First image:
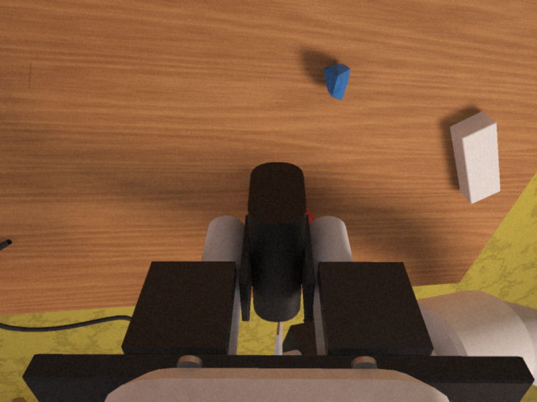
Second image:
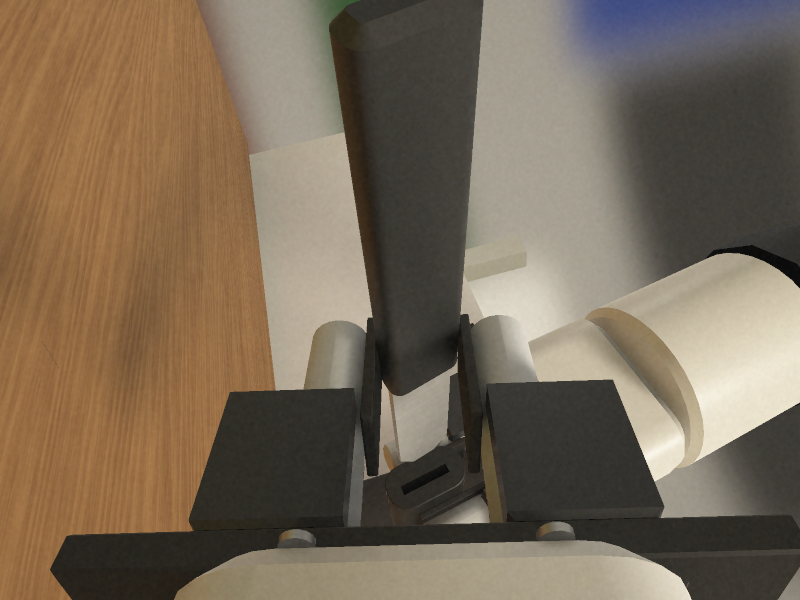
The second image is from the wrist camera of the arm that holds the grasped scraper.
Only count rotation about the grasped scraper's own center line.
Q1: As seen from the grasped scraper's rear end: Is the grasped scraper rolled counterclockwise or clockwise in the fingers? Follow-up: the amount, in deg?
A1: Counterclockwise, 31 degrees
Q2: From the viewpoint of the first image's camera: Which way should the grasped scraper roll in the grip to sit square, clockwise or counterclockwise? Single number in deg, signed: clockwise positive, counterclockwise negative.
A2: -31
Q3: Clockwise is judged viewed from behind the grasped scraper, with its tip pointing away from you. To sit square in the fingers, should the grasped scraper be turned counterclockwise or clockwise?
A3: Clockwise
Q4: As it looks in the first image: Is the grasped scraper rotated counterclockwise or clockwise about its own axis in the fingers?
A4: Clockwise
